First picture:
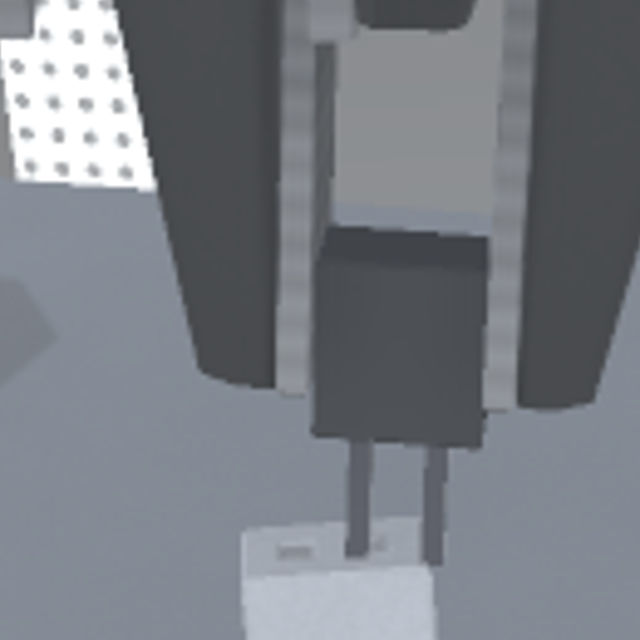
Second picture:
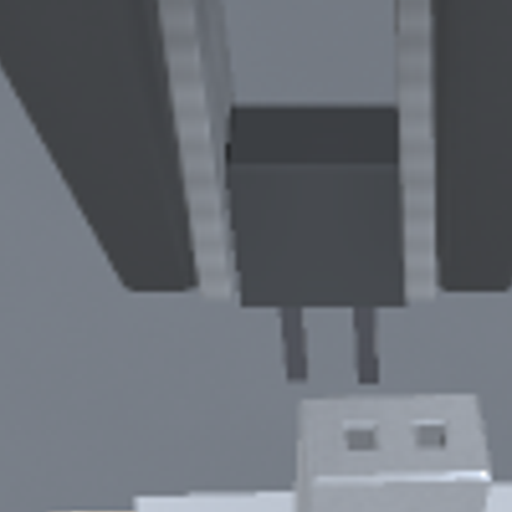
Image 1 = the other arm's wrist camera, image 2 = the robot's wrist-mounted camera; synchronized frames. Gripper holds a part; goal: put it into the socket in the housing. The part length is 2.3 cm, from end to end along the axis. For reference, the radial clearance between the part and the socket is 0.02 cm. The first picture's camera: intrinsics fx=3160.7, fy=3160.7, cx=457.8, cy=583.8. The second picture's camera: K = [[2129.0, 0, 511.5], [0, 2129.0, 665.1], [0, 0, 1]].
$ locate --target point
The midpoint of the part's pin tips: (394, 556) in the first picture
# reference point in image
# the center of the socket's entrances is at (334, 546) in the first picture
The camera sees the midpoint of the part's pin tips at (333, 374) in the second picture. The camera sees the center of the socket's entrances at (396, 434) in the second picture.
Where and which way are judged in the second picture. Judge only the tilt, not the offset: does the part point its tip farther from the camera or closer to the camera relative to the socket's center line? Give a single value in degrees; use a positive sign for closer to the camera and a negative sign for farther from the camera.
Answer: -1
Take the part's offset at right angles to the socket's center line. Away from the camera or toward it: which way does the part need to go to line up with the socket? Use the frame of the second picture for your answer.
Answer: toward
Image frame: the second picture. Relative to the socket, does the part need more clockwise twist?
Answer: No.
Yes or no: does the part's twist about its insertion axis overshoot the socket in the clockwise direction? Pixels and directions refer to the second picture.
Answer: Yes
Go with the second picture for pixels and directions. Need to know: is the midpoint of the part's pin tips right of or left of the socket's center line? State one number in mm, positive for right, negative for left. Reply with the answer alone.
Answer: -4.9
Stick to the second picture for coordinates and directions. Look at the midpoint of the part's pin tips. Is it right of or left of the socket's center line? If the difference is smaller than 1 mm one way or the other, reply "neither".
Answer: Left
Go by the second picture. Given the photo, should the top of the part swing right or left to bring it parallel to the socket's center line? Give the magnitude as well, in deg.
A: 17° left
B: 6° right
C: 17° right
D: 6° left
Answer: B
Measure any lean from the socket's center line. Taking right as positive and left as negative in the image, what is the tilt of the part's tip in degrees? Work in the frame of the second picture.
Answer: 6°
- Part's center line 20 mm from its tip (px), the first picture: (406, 285)
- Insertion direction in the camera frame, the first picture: [0.06, 0.87, 0.49]
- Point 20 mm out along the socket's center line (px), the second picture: (420, 232)
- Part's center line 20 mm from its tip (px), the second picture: (317, 166)
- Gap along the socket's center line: 1.4 mm
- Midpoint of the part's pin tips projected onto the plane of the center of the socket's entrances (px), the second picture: (332, 387)
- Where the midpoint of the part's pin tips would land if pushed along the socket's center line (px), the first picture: (396, 574)
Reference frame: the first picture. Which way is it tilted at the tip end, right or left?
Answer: left
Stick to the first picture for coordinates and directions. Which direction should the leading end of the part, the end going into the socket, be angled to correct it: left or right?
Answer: right
